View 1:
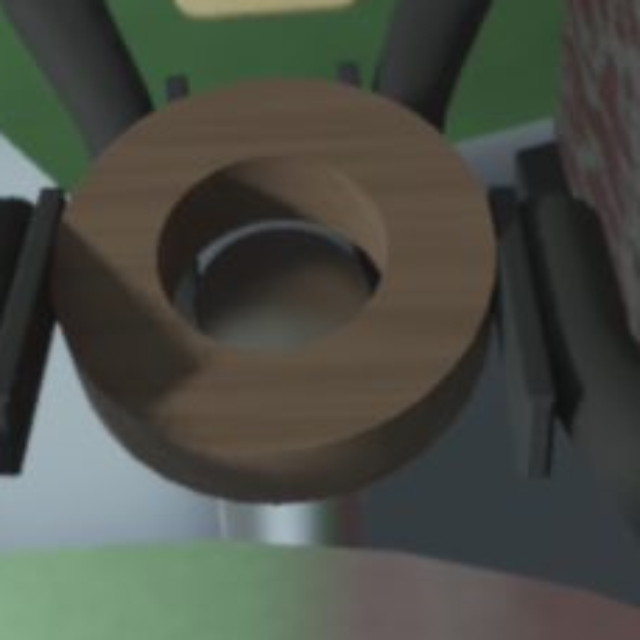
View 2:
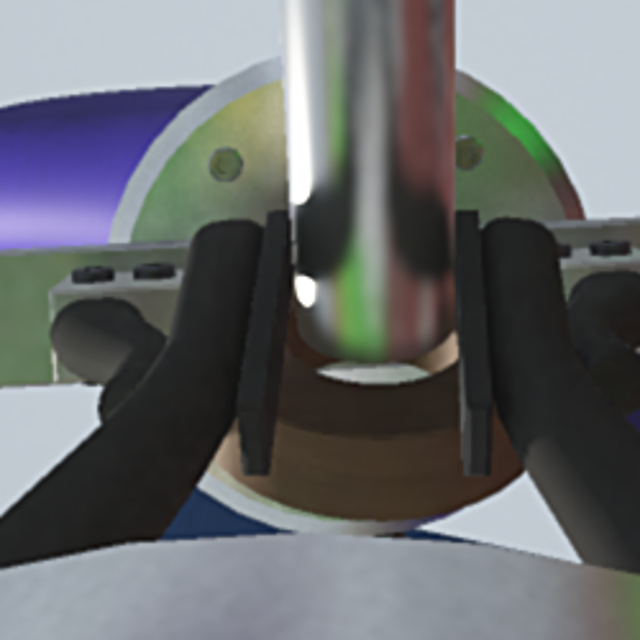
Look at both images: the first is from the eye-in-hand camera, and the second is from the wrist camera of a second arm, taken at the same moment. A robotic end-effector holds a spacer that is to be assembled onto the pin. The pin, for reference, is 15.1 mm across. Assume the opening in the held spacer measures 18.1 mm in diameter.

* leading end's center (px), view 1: (280, 310)
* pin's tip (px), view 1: (282, 300)
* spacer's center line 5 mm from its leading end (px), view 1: (275, 278)
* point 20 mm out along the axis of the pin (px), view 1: (275, 158)
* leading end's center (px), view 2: (374, 331)
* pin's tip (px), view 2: (376, 320)
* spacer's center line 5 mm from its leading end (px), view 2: (373, 374)
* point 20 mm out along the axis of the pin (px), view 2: (381, 490)
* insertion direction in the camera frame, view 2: [-0.03, -0.90, -0.43]
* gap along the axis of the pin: 3 mm
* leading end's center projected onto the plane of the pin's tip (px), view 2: (374, 305)
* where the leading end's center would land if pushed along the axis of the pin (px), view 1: (281, 328)

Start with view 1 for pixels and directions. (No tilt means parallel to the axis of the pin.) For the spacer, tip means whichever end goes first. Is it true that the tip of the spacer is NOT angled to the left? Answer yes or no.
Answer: yes

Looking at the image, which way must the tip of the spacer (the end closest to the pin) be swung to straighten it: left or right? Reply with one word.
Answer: left

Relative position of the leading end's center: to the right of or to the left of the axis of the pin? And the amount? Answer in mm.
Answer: 0 mm

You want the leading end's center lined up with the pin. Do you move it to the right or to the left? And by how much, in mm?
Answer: 0 mm

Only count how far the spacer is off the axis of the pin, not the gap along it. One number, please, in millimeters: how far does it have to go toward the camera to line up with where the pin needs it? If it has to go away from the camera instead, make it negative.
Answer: -3 mm

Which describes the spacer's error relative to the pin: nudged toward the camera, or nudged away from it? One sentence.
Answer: It's nudged toward the camera.

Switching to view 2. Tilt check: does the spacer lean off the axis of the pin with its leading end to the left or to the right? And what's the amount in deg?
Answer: right, 3 degrees

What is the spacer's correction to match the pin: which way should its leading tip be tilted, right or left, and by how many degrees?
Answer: Left, 3 degrees
